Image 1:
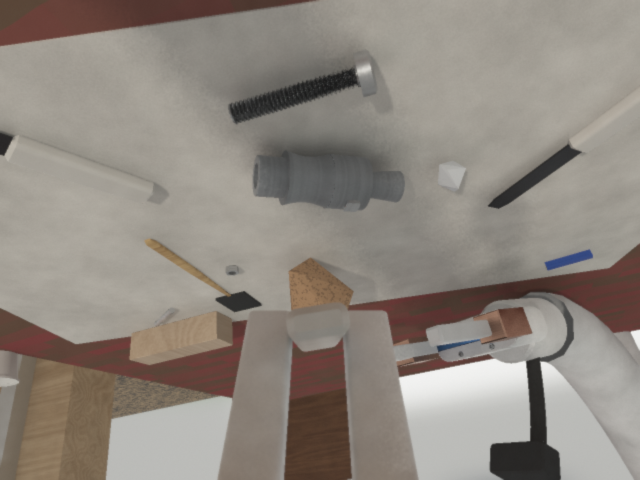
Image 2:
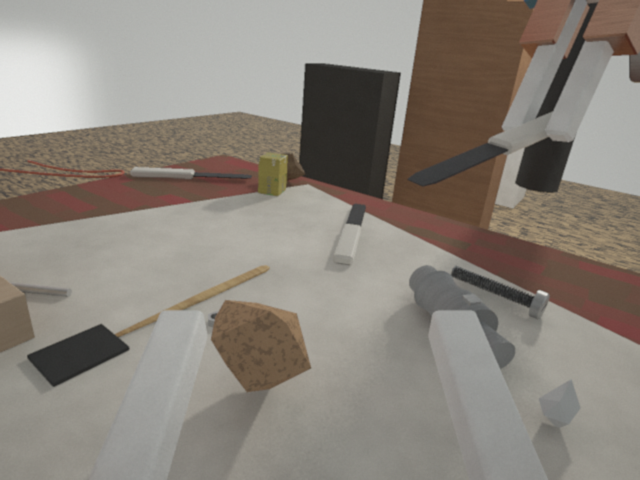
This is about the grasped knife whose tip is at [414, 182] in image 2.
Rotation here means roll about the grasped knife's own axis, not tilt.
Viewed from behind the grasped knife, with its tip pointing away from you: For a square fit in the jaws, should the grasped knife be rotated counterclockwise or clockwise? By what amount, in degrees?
9° clockwise
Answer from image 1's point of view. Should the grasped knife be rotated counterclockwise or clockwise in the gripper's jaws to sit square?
Clockwise
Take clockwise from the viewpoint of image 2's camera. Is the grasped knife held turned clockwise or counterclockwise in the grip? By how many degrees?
9° clockwise
